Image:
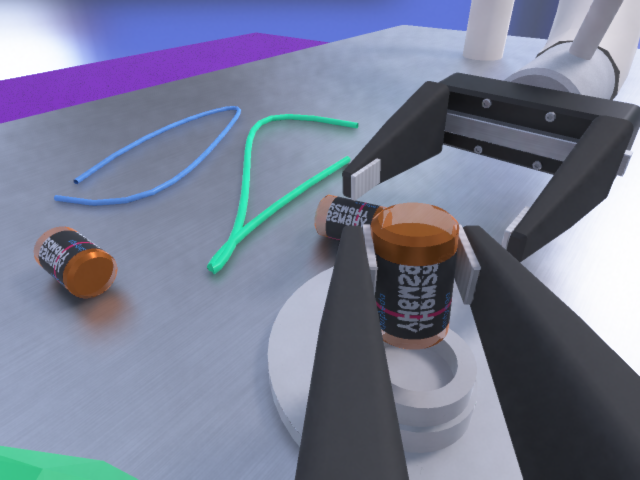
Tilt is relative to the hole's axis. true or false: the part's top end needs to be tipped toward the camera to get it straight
true
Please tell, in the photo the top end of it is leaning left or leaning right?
left
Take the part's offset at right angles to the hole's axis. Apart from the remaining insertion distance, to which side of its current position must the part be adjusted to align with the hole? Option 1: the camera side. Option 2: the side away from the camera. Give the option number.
2
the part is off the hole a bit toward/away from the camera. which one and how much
toward, 1.6 mm
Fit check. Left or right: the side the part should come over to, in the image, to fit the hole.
Right
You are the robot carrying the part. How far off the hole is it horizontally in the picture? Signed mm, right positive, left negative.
-3.1 mm
